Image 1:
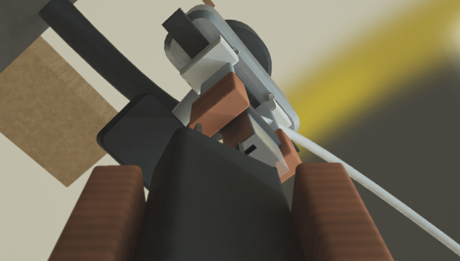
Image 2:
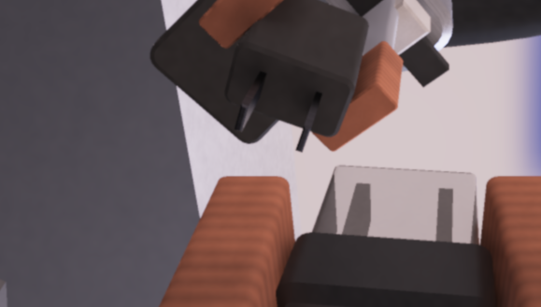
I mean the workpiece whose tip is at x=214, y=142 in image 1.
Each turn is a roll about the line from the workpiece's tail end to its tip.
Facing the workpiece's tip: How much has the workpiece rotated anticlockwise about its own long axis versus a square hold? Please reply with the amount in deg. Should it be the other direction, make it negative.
29
